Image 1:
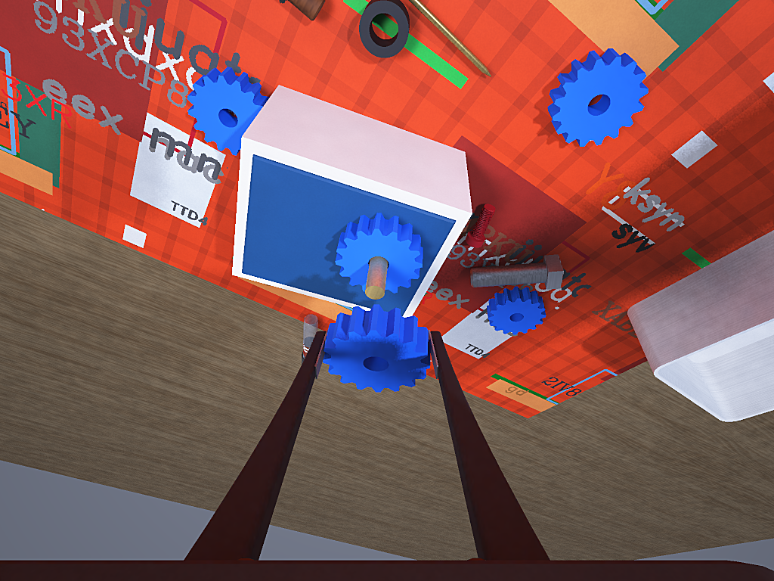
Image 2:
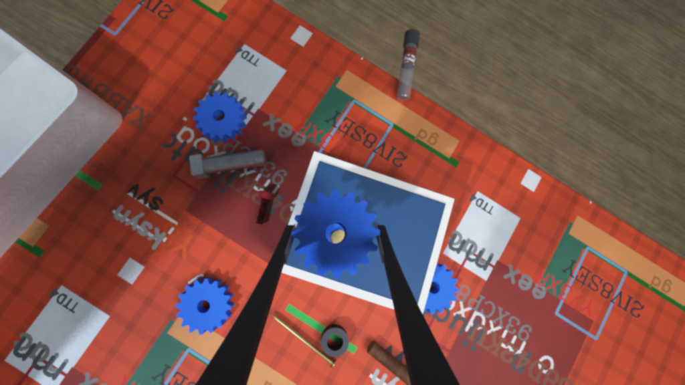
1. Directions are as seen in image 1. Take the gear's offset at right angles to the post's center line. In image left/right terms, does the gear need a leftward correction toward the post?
Yes
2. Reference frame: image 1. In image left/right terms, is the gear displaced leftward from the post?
No
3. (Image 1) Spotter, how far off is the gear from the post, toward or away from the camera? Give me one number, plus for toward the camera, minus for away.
-2 mm
